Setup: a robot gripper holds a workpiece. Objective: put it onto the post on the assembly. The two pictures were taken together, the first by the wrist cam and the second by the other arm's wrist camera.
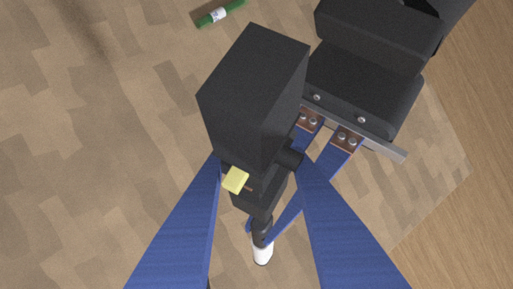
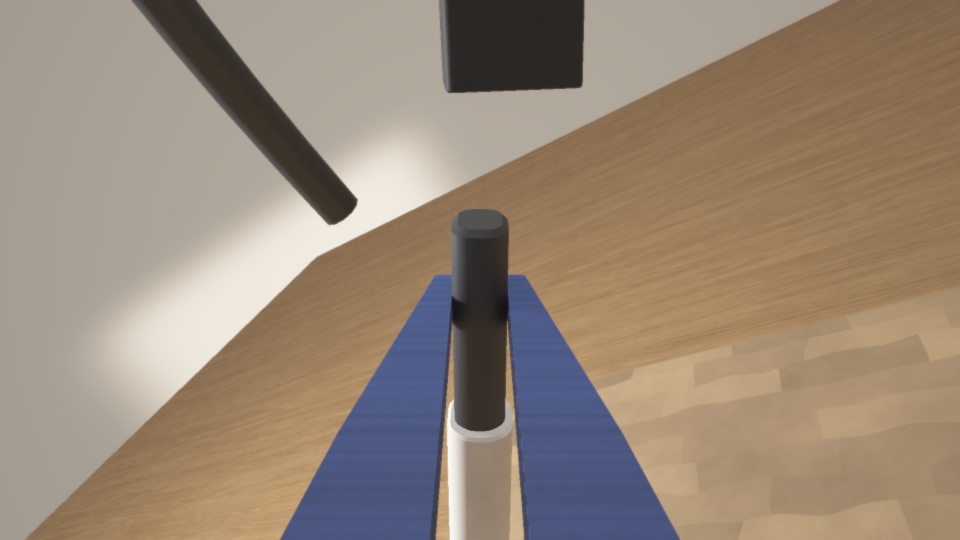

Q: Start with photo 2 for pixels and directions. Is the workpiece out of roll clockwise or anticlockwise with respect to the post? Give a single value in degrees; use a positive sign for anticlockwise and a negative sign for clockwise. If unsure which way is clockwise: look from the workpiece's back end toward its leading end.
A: 5

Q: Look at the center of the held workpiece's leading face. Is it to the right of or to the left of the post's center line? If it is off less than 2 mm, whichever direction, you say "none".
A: Right

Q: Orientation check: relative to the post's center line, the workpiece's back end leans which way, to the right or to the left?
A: Left

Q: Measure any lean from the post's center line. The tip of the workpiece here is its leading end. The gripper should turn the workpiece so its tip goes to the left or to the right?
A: So the tip goes to the left.

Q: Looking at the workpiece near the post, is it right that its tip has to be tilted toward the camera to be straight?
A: No

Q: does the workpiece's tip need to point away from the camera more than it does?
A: yes

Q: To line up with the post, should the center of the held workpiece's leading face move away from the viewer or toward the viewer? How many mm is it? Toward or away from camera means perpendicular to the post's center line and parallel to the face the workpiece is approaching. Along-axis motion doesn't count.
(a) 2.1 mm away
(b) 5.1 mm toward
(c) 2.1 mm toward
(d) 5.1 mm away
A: d

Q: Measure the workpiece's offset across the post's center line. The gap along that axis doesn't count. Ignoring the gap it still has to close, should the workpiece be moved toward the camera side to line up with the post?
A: No

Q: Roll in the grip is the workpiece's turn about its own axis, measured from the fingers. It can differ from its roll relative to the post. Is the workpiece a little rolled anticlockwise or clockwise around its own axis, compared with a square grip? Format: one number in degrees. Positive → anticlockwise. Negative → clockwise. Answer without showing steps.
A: -32
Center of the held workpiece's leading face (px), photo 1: x=260, y=194
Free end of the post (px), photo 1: x=261, y=220
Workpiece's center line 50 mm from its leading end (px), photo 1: x=258, y=155
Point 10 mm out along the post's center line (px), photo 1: x=261, y=215
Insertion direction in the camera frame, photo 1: [0.02, 0.48, 0.88]
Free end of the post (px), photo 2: x=480, y=218
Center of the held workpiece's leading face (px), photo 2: x=506, y=85
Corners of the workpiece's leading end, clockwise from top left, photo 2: x=442, y=82, x=554, y=78, x=584, y=88, x=446, y=93
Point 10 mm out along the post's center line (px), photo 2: x=480, y=164
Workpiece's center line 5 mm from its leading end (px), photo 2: x=505, y=51
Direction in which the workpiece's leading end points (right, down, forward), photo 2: [0.03, 0.94, 0.35]
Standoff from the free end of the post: 24.0 mm
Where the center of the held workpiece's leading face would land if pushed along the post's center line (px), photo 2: x=504, y=228
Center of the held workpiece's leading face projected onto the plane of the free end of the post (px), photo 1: x=260, y=209
